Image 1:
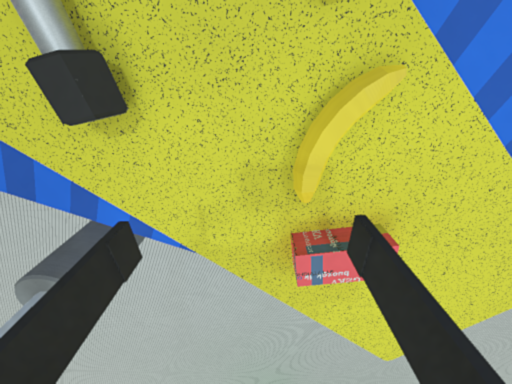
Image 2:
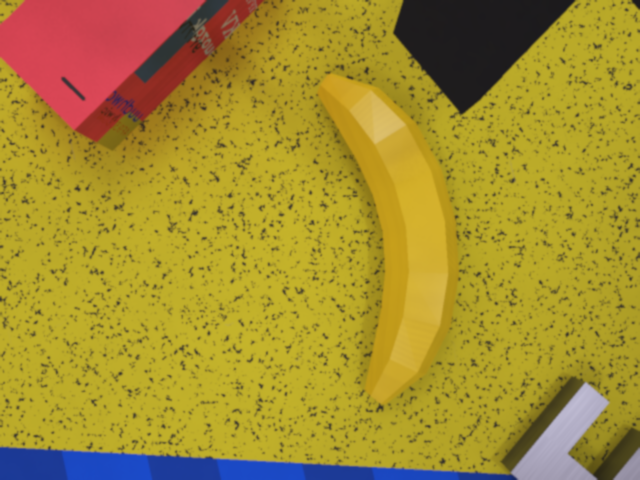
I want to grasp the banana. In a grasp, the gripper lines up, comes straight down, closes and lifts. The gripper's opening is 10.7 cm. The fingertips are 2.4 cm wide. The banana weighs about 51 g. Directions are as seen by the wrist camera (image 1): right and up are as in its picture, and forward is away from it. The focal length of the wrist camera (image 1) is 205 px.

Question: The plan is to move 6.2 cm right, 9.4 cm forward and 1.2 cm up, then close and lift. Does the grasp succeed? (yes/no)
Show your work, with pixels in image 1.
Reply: Open fingertips: (257, 204) and (370, 201)
Their height above the table: 1.4 cm
Way in: clear.
The fingers overlap it by 0.4 cm from their tips.
They meet a corner or a slope.
That's too steep for friction to hold.
Answer: no

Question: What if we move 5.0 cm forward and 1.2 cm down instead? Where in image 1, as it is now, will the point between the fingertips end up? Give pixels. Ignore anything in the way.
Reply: (246, 238)

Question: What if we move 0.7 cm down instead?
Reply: (242, 250)

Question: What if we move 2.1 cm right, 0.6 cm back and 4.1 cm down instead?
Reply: (285, 326)

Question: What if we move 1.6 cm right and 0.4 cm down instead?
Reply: (274, 246)

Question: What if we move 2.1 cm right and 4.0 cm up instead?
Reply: (283, 157)

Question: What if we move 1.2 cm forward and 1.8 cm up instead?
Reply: (243, 200)

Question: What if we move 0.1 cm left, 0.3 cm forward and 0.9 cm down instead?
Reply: (239, 253)
